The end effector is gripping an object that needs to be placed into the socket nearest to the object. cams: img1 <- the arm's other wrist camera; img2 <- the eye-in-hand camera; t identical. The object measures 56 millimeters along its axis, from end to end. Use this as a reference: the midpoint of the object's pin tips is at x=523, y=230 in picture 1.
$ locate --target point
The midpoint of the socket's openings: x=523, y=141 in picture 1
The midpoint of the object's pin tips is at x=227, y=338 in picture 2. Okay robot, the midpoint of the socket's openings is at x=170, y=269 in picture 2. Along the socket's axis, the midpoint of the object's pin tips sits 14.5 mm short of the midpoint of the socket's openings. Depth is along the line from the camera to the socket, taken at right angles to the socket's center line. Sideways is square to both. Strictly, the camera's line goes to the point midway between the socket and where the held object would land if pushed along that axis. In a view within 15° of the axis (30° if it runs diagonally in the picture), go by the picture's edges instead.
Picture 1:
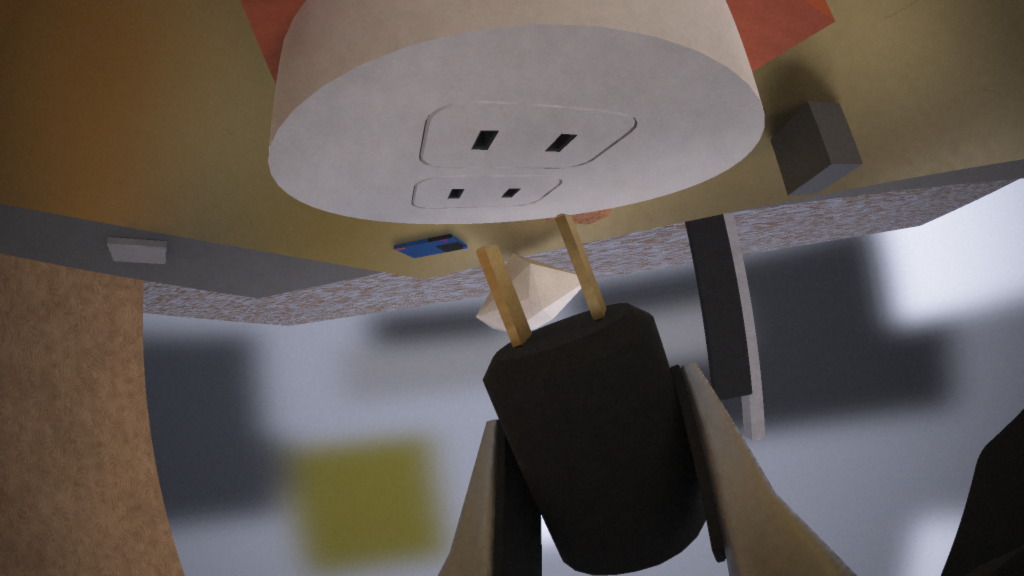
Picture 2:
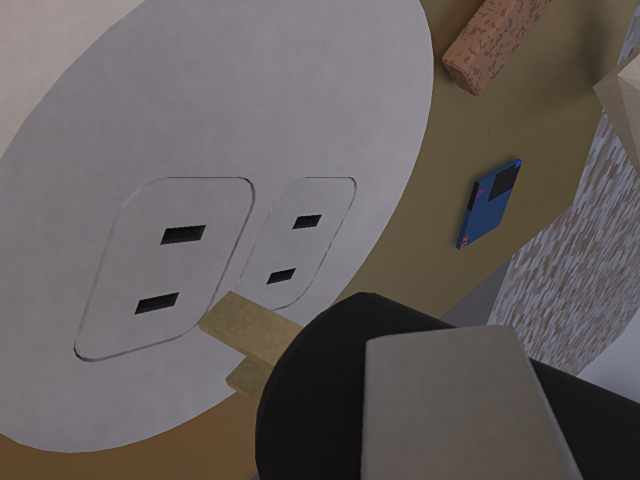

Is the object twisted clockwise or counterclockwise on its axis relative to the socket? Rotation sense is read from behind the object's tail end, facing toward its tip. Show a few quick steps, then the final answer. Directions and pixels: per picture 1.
Across its tip, its midline runs from x=482, y=248 to x=567, y=213
Matched to the socket, that would run from x=480, y=246 to x=563, y=216
So it's rolled about 35° counterclockwise
Answer: counterclockwise

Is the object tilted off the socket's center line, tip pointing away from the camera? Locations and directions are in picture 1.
no

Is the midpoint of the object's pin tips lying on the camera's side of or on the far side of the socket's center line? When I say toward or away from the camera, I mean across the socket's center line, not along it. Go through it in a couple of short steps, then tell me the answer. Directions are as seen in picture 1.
Picture 1: tip at x=523, y=230, socket at x=523, y=141
Picture 2: tip at x=227, y=338, socket at x=170, y=269
Let g be the gap along the axis, d the offset away from picture 1's camera, and s the offset to the right in picture 1
s ≈ -1.3 mm
In picture 1 it looks 13.2 mm out along the axis: 0.93 g + 0.38 d = 13.2
In picture 2 it looks 1.2 mm across the axis (down is positive): -0.85 d - 0.52 s = 1.2
Solving: g = 14.4 mm, d = -0.6 mm
Answer: camera's side

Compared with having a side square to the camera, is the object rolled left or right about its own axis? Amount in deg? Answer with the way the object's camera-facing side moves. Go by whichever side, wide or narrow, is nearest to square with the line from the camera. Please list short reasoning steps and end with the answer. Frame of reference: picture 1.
Across its tip, its midline runs from x=482, y=248 to x=567, y=213
Square to the camera, that would run from x=479, y=248 to x=567, y=213
So it's rolled about 14° left
Answer: 14 degrees left

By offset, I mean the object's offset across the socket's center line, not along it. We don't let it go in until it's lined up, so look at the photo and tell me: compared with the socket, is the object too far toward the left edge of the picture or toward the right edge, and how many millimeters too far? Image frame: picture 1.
Toward the left edge, 1.3 mm

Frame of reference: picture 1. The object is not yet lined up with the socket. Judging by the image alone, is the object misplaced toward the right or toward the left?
Toward the left

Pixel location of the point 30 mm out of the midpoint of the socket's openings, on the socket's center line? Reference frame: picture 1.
x=541, y=333

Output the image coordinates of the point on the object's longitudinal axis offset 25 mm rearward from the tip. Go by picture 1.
x=581, y=383

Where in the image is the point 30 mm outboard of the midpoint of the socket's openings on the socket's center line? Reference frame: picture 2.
x=309, y=406

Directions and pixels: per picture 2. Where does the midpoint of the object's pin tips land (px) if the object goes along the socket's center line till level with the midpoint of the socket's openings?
x=166, y=277

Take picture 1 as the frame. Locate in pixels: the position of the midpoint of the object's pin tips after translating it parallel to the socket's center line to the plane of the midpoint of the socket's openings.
x=515, y=140

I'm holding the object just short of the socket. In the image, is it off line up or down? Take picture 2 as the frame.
down
